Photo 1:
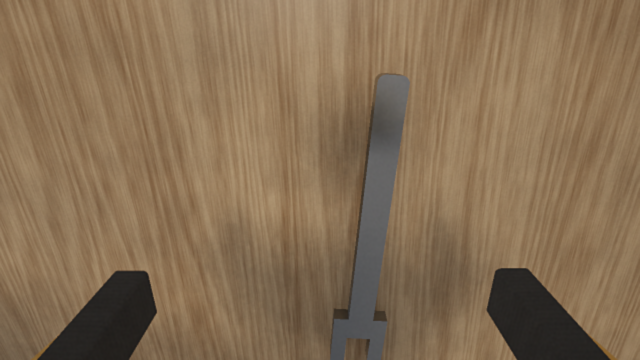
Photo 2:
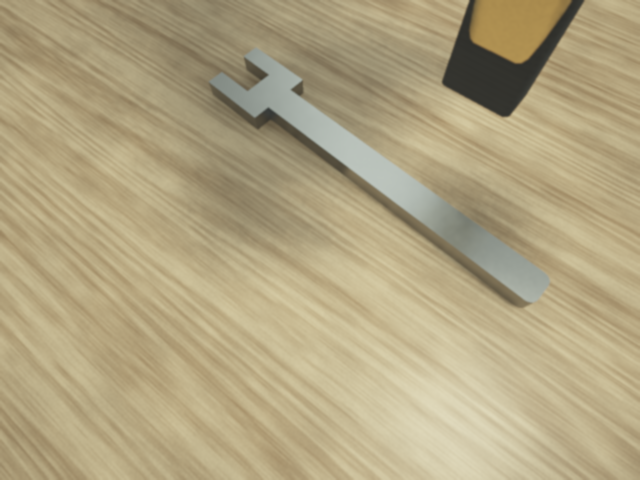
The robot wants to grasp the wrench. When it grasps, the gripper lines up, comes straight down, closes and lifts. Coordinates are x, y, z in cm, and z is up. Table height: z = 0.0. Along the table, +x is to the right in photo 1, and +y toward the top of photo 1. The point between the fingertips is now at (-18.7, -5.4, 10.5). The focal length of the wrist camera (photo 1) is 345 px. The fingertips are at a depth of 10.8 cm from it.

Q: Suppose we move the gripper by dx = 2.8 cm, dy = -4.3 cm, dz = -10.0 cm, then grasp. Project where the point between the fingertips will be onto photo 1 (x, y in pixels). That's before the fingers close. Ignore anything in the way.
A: (364, 239)

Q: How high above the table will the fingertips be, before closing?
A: 0.5 cm

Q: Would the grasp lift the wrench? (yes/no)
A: yes

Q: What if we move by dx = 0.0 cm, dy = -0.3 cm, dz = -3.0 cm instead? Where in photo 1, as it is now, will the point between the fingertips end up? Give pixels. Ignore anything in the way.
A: (321, 245)

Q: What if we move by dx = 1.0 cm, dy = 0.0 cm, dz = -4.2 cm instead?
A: (344, 225)
